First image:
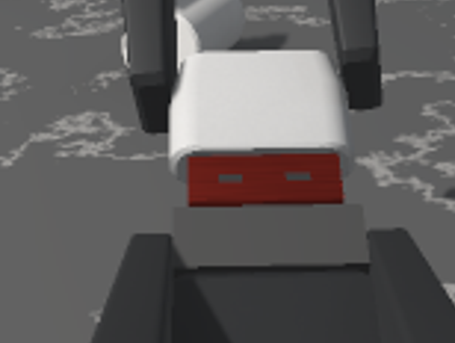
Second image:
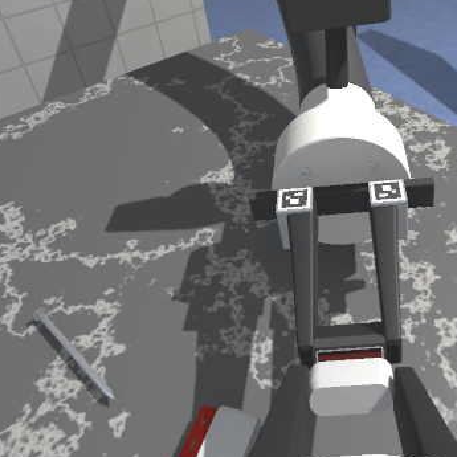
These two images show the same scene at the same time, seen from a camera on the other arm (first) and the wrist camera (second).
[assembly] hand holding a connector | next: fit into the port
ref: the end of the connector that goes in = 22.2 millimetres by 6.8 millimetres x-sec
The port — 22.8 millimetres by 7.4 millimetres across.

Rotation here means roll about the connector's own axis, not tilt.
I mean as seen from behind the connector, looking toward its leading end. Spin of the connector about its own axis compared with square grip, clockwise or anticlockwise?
anticlockwise

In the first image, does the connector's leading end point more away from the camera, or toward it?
toward
